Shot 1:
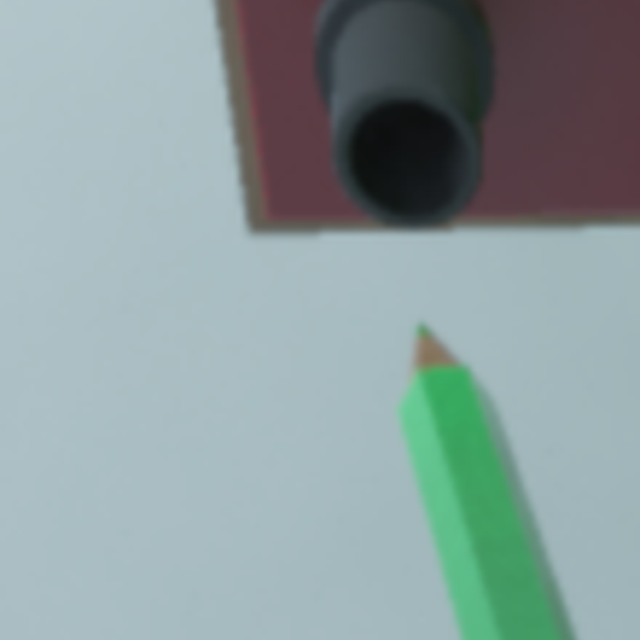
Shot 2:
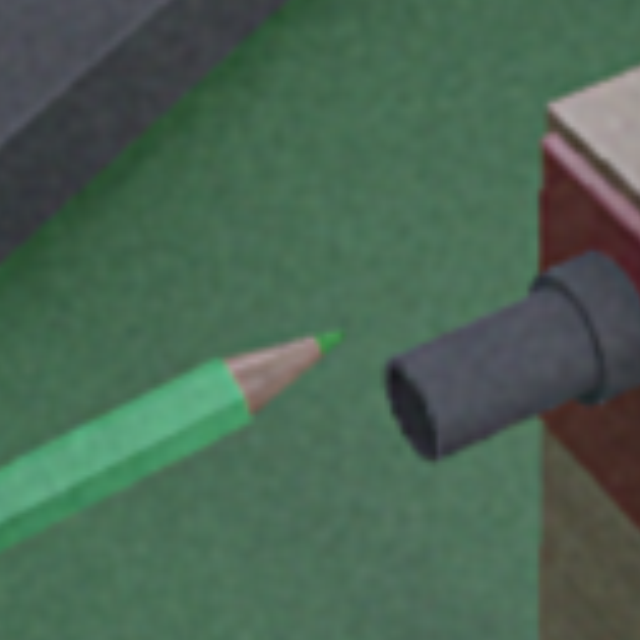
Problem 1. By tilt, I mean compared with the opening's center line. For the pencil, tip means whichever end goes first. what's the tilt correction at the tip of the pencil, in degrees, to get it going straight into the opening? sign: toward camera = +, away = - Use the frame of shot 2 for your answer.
-7°

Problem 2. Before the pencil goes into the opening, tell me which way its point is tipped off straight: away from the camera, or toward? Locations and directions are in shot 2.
Toward

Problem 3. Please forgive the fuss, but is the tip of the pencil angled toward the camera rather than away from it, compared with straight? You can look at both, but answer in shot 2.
Yes

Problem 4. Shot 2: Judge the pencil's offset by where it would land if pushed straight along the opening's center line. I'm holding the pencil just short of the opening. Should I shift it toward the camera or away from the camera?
I should shift it toward the camera.

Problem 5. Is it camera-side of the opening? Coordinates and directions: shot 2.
No.

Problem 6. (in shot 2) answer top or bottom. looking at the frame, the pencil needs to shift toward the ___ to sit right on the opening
bottom

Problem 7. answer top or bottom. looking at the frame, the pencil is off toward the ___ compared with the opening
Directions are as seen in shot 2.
top

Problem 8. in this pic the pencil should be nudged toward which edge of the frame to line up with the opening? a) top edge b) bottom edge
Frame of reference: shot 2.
b

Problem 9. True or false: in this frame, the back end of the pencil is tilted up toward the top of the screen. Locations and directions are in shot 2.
False

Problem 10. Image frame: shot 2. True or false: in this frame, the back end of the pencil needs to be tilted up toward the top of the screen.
True

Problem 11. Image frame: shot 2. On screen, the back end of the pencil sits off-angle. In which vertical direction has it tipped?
Down
